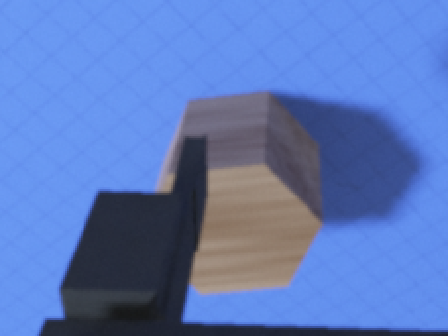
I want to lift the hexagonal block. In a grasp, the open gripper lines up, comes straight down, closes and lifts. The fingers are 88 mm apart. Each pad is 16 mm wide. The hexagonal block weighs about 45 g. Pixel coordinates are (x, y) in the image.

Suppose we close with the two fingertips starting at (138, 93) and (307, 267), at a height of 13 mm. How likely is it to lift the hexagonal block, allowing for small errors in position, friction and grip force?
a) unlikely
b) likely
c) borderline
b
